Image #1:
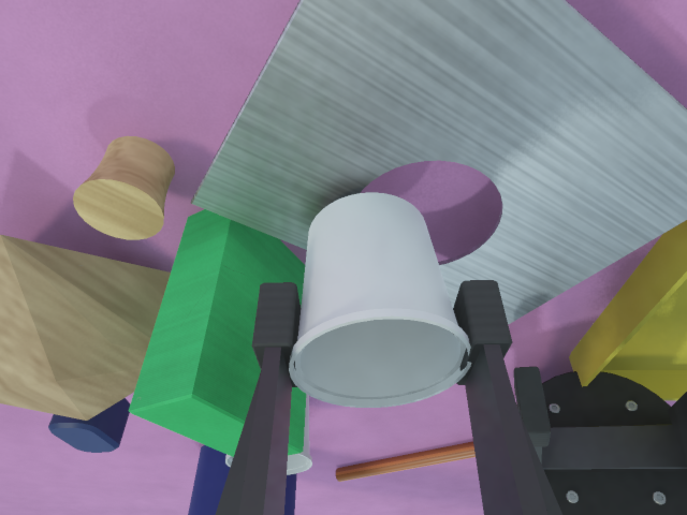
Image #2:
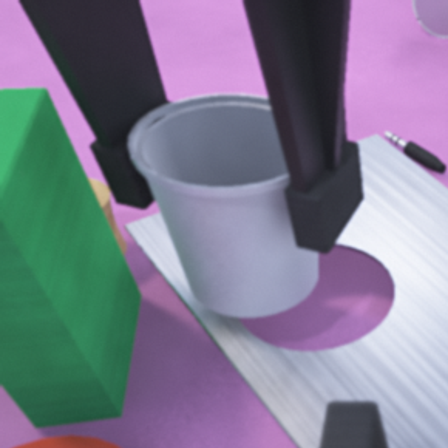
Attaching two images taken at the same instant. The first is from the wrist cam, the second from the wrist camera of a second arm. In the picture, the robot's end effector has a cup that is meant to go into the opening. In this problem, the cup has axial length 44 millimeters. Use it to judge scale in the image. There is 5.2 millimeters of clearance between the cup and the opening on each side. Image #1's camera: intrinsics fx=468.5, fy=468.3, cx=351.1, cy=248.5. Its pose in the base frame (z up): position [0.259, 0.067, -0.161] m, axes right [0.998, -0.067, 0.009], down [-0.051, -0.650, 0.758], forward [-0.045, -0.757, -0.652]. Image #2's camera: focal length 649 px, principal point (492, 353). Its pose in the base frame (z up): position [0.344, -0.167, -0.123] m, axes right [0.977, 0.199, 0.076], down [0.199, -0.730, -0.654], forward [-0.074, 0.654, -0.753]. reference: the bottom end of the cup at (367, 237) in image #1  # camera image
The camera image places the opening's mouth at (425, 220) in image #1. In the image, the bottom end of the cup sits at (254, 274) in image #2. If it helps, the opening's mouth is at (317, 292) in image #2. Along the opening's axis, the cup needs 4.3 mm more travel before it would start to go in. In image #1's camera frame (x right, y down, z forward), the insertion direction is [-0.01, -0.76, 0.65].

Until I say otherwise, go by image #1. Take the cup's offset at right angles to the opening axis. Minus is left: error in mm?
-18 mm

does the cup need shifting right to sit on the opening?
yes

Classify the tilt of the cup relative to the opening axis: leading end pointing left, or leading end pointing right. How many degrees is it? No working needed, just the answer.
Left, 3 degrees

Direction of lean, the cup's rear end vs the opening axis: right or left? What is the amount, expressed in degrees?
Right, 3 degrees

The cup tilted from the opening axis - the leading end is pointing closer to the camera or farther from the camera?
Farther
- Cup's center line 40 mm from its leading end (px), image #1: (379, 354)
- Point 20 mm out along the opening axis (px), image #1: (433, 272)
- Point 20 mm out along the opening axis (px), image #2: (307, 239)
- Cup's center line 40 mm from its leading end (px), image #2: (231, 151)
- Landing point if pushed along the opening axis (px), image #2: (257, 284)
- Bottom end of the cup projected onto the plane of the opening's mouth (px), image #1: (367, 227)
